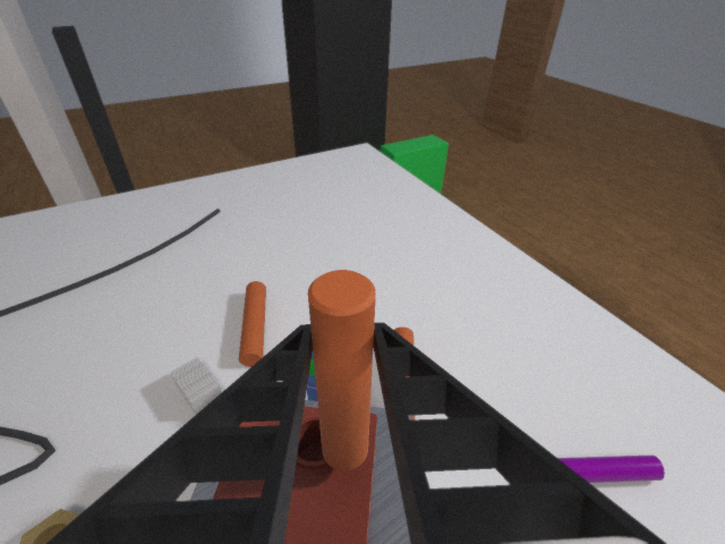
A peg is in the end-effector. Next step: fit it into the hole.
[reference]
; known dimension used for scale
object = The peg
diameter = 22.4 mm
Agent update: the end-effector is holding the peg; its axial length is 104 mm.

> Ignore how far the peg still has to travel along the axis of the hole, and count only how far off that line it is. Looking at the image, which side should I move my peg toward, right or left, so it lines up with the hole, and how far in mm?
Left, 15 mm

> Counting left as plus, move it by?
15 mm

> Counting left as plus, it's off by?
-15 mm

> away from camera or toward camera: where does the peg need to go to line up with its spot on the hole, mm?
away from camera, 11 mm

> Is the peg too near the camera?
Yes
